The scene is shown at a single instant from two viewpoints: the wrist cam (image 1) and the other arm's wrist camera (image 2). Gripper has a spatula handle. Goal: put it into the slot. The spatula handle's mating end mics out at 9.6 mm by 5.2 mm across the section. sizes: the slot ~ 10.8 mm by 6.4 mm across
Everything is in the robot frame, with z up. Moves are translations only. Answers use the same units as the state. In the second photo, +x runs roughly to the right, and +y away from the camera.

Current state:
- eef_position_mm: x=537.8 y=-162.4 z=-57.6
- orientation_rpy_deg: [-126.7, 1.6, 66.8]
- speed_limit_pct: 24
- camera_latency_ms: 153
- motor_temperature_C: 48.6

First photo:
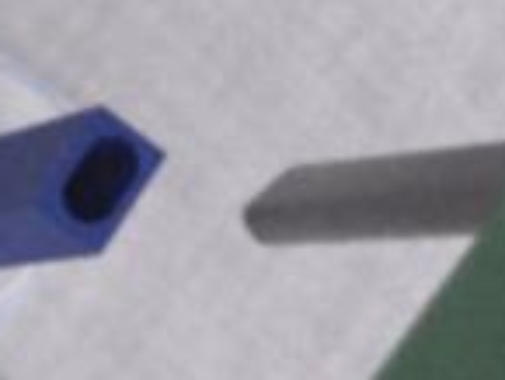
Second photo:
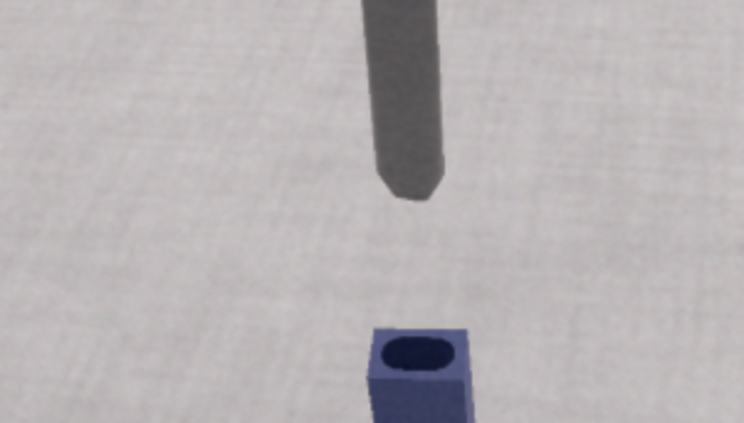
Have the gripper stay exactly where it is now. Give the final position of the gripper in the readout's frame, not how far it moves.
x=537.8 y=-162.4 z=-57.6

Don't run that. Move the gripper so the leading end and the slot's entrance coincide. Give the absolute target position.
x=536.2 y=-170.6 z=-81.3
